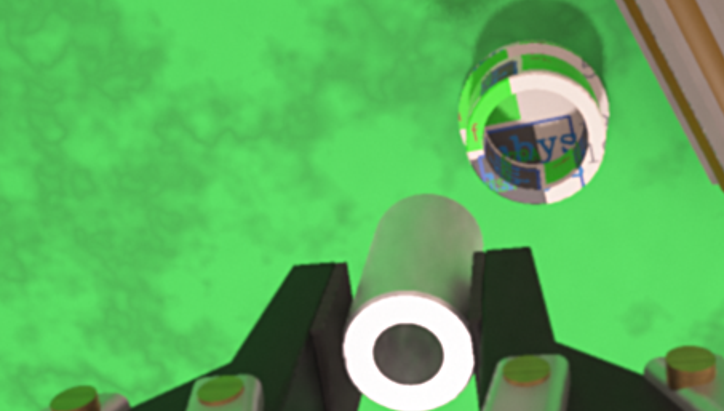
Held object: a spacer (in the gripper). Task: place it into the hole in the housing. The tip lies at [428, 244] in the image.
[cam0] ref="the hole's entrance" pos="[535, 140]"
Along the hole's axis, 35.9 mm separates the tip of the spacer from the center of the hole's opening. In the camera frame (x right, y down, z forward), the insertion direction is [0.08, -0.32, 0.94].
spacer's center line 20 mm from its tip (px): [416, 307]
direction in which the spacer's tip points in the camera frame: [0.08, -0.32, 0.94]
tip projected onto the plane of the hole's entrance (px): [443, 164]
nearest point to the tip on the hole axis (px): [542, 216]
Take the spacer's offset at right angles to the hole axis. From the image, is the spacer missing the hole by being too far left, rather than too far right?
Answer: Yes
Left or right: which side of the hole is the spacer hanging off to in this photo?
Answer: left
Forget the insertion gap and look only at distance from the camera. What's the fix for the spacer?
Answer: Move it toward the camera.
